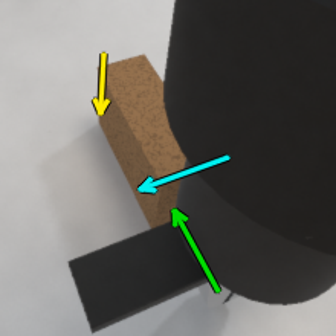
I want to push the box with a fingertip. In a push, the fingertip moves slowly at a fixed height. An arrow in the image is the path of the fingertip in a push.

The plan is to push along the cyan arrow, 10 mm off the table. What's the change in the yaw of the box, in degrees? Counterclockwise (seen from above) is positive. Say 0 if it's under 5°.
-51

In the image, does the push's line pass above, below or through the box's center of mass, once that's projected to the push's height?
Below it

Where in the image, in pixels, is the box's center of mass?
(148, 140)

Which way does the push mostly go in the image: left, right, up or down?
left

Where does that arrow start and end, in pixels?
From (227, 157) to (141, 188)
